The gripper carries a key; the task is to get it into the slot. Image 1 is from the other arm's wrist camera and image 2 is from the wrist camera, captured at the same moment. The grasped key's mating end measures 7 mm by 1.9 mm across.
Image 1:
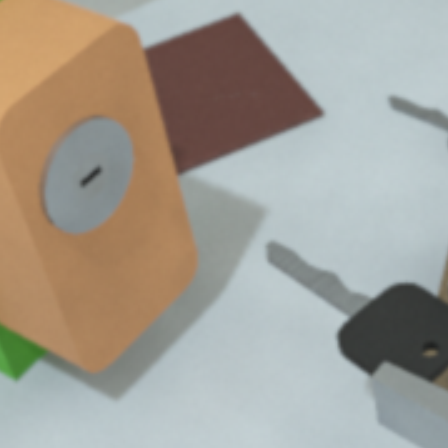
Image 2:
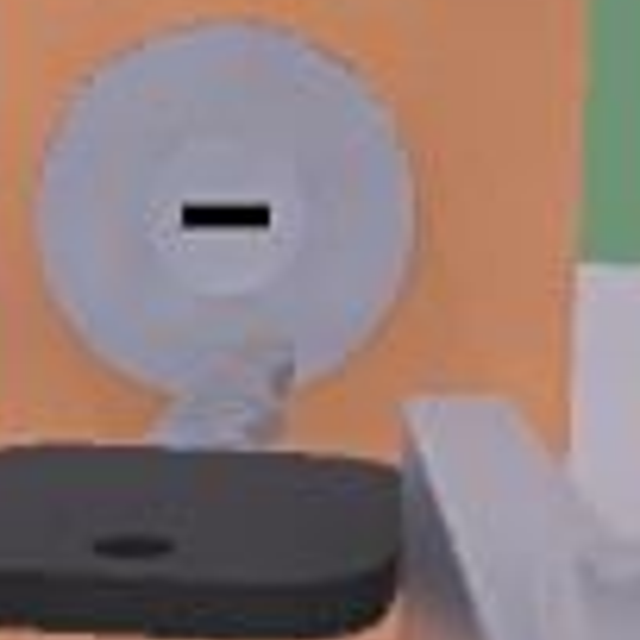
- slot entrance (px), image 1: (90, 176)
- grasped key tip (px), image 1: (269, 245)
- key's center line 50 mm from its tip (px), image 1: (426, 350)
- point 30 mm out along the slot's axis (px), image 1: (179, 216)
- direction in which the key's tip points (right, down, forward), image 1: [-0.71, -0.46, 0.54]
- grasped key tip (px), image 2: (277, 350)
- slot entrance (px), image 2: (225, 216)
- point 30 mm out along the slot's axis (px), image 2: (235, 288)
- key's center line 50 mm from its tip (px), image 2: (137, 569)
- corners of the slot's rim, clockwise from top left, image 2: (180, 203), (269, 203), (269, 229), (180, 229)
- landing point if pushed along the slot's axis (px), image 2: (248, 200)
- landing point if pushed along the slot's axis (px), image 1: (94, 168)
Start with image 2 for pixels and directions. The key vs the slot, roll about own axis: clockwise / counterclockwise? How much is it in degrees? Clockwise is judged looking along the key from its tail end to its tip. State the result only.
0.0°
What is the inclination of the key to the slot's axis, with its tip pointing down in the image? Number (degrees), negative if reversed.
0.2
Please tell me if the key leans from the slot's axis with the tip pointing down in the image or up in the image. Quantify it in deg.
down, 0.2°
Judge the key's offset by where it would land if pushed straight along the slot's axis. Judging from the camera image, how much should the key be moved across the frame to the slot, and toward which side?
1.9 mm toward the left
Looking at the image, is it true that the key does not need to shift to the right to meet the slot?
Yes
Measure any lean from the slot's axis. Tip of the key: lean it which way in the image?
Left
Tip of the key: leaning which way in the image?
Right
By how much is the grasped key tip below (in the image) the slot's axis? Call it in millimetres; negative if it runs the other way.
-1.3
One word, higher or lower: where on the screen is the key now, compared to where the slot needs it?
higher
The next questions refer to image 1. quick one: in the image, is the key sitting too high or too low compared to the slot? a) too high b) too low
a
